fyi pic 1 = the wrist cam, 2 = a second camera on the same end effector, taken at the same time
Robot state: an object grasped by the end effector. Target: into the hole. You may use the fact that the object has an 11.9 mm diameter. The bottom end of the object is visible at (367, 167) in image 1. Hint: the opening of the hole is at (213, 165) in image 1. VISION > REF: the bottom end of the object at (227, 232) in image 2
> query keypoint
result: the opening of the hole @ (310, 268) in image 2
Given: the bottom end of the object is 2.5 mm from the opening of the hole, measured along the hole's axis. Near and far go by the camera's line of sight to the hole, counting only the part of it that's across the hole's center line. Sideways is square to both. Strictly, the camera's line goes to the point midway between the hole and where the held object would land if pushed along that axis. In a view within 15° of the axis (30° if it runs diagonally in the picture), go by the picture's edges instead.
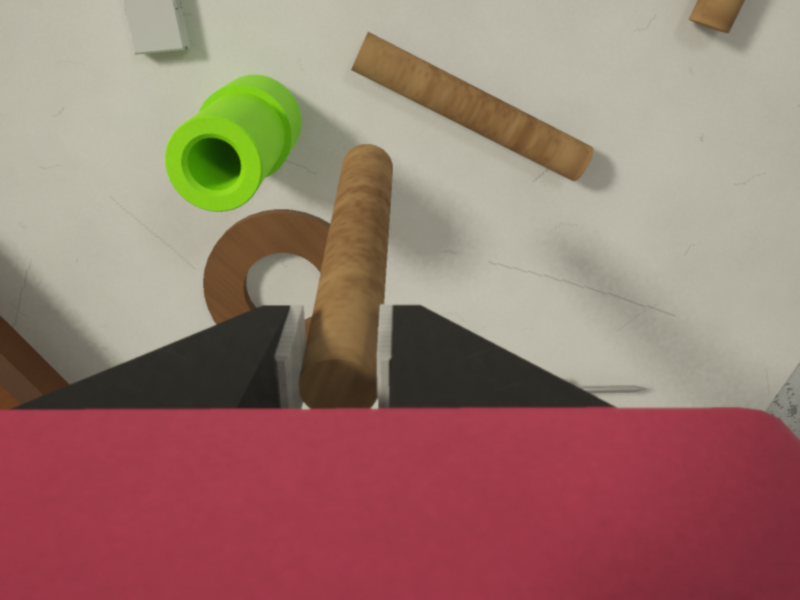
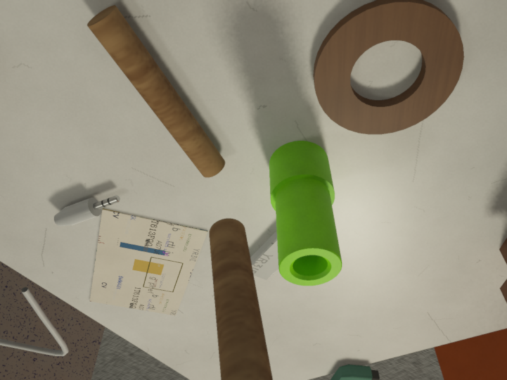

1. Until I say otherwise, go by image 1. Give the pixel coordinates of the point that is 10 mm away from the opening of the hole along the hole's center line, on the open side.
(202, 176)
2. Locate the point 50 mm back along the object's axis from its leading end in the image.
(351, 289)
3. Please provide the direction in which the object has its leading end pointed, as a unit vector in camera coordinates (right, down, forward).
[0.02, -0.58, 0.81]
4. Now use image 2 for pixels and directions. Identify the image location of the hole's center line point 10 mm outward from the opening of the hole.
(313, 291)
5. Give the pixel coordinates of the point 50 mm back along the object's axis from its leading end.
(245, 368)
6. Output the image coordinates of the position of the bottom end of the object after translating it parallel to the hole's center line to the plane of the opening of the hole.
(227, 226)
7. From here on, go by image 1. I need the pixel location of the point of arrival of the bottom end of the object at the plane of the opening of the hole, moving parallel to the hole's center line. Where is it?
(368, 165)
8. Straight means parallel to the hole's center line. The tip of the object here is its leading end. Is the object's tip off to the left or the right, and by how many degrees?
The left, 5°
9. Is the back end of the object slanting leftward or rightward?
It slants rightward.
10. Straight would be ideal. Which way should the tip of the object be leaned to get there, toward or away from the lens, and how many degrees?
Away from the lens, 10°
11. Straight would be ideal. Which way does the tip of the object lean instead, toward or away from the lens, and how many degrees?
Toward the lens, 10°
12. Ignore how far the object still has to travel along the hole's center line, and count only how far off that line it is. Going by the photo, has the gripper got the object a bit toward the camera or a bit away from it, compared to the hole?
A bit toward the camera, 19.6 mm.
